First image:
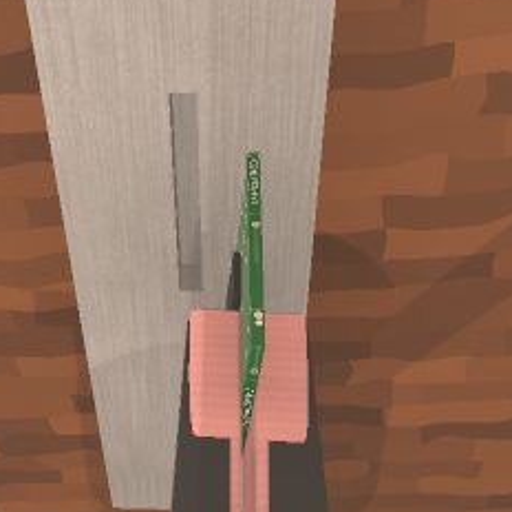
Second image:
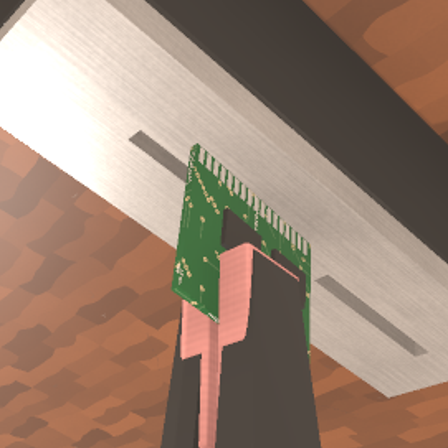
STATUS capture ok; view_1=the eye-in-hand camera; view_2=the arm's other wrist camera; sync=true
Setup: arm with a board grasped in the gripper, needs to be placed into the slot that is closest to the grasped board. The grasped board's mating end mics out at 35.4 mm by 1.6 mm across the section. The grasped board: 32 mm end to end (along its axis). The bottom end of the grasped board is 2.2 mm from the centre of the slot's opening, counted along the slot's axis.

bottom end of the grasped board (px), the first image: (239, 243)
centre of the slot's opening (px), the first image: (187, 201)
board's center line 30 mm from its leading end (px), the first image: (241, 418)
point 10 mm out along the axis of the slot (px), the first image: (185, 252)
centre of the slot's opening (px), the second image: (205, 189)
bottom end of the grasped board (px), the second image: (254, 197)
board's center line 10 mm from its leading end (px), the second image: (251, 238)
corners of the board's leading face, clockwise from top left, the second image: (191, 146), (197, 142), (310, 243), (304, 246)
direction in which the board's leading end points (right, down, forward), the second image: [0.16, -0.81, 0.56]
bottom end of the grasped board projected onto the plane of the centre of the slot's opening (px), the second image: (255, 189)
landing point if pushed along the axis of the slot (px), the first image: (239, 233)
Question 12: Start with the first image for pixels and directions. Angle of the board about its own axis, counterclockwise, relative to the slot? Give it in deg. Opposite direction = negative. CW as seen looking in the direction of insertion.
-5.3
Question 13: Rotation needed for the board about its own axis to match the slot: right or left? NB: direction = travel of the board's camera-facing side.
left
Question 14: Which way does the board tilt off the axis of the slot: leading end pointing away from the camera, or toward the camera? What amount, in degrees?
toward, 2.2°
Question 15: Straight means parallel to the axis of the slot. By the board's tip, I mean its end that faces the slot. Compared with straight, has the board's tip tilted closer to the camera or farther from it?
Closer to the camera.
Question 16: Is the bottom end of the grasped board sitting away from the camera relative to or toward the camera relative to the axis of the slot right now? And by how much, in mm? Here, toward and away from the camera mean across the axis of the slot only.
away, 6.2 mm
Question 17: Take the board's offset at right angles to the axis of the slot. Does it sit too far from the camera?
Yes.
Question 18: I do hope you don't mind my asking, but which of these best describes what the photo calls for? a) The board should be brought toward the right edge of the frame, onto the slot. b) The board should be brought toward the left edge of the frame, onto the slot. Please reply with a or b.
b
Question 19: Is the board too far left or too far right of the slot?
right
